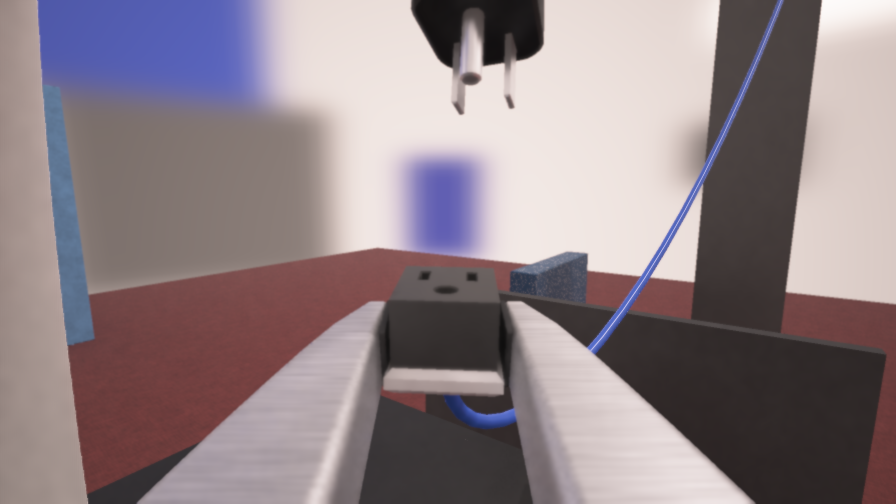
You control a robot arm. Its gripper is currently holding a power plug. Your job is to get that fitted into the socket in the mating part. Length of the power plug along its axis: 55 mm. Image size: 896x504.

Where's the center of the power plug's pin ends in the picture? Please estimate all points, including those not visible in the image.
(477, 95)
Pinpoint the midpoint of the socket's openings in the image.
(447, 281)
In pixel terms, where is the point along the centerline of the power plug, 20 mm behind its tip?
(480, 17)
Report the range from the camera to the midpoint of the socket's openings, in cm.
10.8 cm
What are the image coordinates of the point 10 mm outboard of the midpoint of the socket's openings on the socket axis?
(447, 244)
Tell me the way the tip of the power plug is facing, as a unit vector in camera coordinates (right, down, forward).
[-0.05, 0.98, -0.17]
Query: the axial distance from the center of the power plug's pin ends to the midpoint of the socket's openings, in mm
45 mm
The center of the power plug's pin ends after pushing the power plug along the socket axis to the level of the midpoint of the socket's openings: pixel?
(472, 282)
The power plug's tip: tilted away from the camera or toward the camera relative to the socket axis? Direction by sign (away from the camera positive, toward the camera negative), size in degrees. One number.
-24
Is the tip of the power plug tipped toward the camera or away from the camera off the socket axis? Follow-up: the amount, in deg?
toward, 24°
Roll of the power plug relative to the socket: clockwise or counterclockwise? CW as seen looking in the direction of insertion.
clockwise
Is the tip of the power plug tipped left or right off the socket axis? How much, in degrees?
left, 2°
